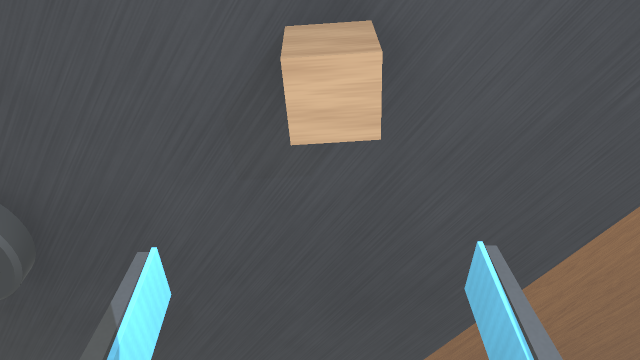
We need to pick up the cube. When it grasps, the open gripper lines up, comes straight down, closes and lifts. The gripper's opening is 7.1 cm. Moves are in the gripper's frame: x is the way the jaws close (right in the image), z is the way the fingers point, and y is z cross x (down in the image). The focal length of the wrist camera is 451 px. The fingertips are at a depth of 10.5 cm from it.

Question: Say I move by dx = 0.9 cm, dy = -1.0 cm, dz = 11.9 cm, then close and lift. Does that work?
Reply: Yes.
